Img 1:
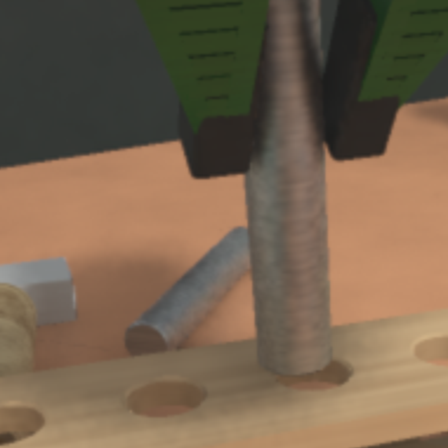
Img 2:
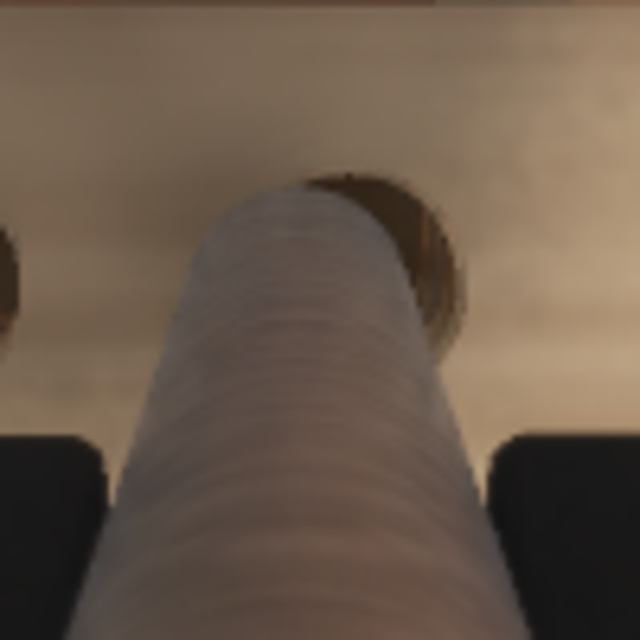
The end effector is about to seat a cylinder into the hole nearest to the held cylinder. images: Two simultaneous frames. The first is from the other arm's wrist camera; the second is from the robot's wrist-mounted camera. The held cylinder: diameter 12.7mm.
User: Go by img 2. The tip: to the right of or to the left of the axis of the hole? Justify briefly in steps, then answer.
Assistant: Tip at [296, 296], hole at [349, 285]
Gap along the axis ≈ 2.6 mm
Pushed straight in, it lands at [295, 287]
Its miss has a component of 53.6 px left
Scale that way ≈ 16.97 px/mm
Offset = 53.6 / 16.97 = 3.2 mm
So: Left

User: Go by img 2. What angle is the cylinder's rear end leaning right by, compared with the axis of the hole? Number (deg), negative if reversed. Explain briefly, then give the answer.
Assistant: Tip at [296, 296]
30 mm back along its center line: [297, 460]
If it were straight, that would be at [316, 459]
The difference has a component of 19.3 px left
At about 25.73 px/mm, that's 19.3 / 25.73 = 0.8 mm
Its rear end leans asin(0.8 / 30) = 2° that way, so its tip points right
So: -2

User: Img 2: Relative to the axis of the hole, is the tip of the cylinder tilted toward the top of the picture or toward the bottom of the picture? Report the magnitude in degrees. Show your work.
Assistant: Tip at [296, 296]
30 mm back along its center line: [297, 460]
If it were straight, that would be at [316, 459]
The difference has a component of 0.7 px toward the bottom of the picture
At about 26.15 px/mm, that's 0.7 / 26.15 = 0.0 mm
Its rear end leans asin(0.0 / 30) = 0° that way
So: 0°
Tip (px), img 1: [295, 360]
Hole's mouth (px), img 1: [312, 371]
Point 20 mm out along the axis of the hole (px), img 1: [310, 262]
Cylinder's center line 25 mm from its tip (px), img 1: [287, 220]
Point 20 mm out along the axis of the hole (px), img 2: [374, 373]
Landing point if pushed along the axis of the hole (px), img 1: [295, 374]

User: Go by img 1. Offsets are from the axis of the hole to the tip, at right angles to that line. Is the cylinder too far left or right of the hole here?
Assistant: left

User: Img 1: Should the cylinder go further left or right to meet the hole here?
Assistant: right

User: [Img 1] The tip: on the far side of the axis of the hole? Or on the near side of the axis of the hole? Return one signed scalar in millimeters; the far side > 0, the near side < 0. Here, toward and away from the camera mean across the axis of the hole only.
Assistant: -1.0

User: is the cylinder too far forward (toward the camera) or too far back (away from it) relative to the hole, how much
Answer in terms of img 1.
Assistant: too far forward, 1.0 mm
